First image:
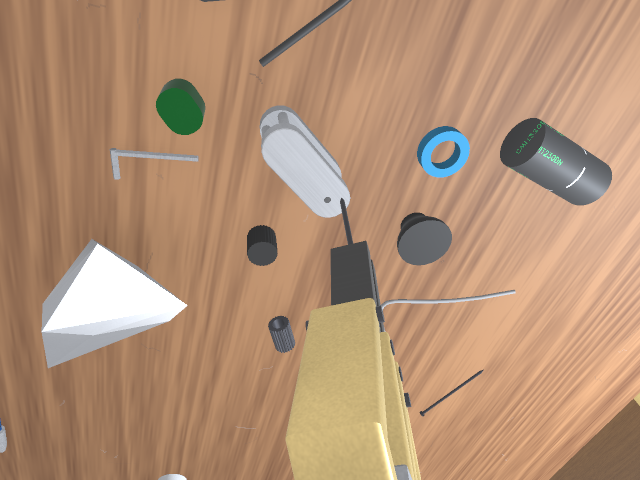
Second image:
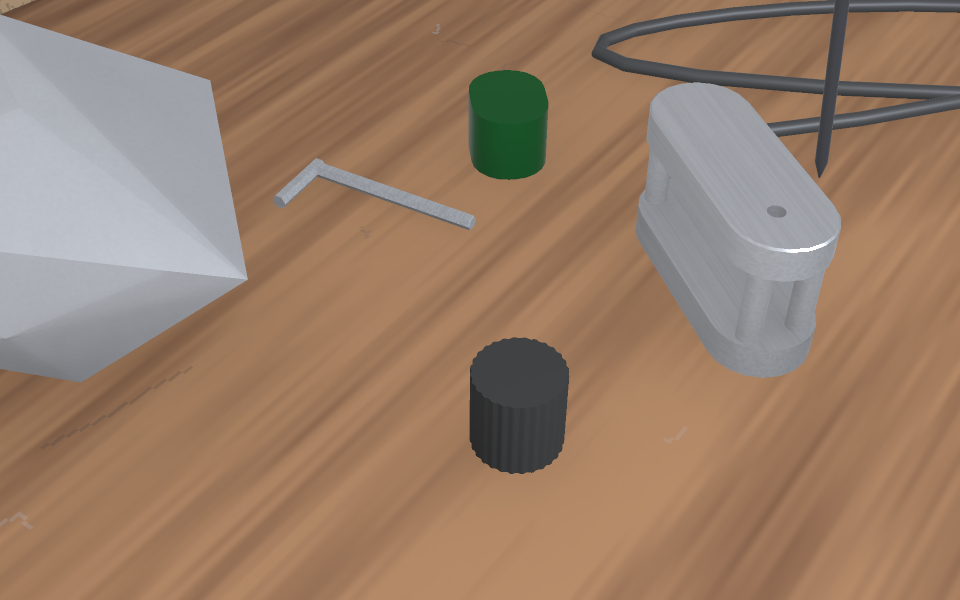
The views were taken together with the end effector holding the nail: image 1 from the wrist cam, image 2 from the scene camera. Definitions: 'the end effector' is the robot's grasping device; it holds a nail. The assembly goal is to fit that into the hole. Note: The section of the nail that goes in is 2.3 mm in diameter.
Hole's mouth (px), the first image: (327, 200)
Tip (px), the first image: (341, 197)
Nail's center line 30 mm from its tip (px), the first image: (348, 232)
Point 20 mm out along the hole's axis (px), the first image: (334, 221)
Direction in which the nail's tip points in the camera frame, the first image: [-0.06, -0.58, 0.81]
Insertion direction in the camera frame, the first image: [-0.14, -0.57, 0.81]
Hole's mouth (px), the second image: (776, 211)
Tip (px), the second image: (819, 177)
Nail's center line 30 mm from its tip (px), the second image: (838, 29)
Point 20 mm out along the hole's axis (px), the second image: (796, 120)
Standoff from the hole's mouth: 6 mm
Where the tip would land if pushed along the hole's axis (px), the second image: (812, 204)
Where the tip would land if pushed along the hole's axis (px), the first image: (339, 191)
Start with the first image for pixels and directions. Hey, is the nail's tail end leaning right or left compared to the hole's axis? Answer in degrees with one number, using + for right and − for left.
-5
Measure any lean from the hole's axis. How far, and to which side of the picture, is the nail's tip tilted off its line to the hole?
5° to the right
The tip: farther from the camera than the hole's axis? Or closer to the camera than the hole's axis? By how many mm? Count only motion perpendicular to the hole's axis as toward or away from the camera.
Closer, 2 mm
